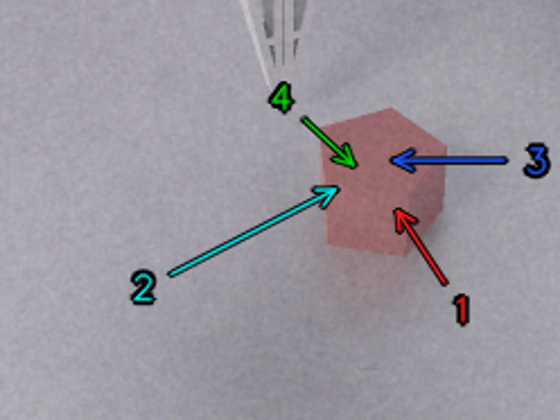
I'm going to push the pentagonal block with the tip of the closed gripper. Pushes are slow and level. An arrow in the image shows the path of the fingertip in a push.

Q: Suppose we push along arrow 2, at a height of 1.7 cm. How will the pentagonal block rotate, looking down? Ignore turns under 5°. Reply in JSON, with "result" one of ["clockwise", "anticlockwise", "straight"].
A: {"result": "straight"}
